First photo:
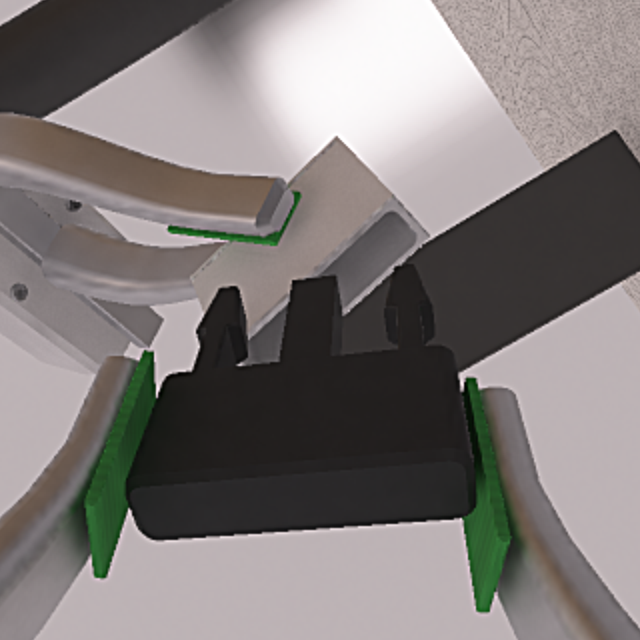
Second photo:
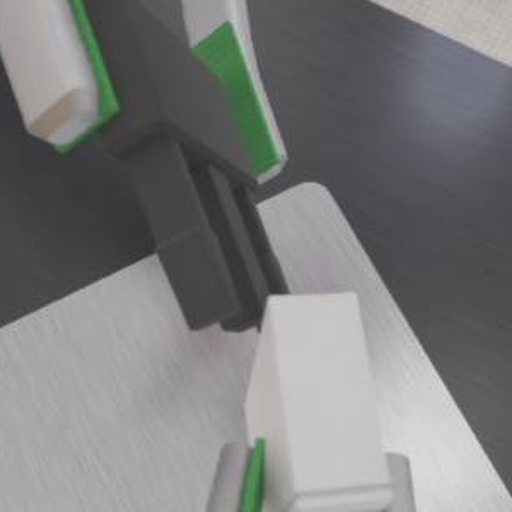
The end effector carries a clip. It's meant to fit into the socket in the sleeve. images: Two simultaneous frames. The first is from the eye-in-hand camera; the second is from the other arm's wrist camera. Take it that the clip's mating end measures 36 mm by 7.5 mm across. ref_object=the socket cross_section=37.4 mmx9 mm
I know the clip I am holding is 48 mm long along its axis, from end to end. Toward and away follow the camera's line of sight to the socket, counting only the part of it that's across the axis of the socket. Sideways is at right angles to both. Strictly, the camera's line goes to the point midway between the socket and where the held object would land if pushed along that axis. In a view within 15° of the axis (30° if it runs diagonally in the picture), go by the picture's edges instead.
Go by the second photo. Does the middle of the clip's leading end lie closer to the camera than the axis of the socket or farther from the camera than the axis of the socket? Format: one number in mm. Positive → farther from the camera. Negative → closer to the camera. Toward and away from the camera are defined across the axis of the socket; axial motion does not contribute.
-1
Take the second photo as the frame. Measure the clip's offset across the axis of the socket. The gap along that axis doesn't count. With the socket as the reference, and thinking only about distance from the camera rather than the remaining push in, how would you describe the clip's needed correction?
Further from the camera
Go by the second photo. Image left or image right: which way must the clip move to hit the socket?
Image right
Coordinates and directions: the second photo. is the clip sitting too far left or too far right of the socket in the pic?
too far left
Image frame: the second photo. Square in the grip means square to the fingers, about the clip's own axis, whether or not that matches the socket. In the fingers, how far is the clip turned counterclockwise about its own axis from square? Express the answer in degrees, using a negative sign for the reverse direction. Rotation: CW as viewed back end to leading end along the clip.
13
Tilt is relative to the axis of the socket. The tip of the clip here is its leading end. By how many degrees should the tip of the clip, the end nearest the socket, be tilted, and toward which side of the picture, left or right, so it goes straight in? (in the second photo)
13° to the left
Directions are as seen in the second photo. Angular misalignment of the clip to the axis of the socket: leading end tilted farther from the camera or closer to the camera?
Farther
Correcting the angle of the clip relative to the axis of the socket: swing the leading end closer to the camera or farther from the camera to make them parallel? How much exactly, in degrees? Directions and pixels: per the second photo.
17 deg closer
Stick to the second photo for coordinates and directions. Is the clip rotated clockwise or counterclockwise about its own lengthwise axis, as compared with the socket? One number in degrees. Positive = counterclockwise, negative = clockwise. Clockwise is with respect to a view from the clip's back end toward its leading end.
-31
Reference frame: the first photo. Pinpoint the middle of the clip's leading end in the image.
(318, 296)
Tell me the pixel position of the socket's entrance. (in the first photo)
(326, 297)
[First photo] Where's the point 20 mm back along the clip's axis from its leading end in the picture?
(310, 364)
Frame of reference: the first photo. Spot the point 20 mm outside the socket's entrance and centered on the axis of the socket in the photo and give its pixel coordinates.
(367, 363)
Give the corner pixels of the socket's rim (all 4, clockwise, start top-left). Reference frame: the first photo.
(232, 355), (392, 206), (421, 238), (265, 380)
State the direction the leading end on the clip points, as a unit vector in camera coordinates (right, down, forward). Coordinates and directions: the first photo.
[0.08, -0.53, 0.85]
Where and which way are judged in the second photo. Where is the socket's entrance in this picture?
(291, 356)
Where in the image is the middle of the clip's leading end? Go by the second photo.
(251, 324)
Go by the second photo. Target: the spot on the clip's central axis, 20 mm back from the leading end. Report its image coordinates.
(207, 209)
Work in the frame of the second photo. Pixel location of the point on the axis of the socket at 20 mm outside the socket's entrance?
(275, 248)
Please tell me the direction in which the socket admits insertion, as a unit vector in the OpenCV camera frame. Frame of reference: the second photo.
[0.14, 0.94, -0.30]
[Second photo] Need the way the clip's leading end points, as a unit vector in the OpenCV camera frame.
[0.36, 0.93, 0.00]
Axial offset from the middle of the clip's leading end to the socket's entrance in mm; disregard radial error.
6 mm
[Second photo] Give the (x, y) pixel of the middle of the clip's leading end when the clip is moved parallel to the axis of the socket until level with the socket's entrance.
(255, 359)
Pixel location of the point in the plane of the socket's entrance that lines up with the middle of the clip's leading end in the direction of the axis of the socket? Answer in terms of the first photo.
(306, 278)
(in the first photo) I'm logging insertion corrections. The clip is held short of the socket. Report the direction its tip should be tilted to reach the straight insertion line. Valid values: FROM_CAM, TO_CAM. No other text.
TO_CAM
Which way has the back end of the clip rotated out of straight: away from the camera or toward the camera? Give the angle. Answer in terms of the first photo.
Toward the camera, 13°
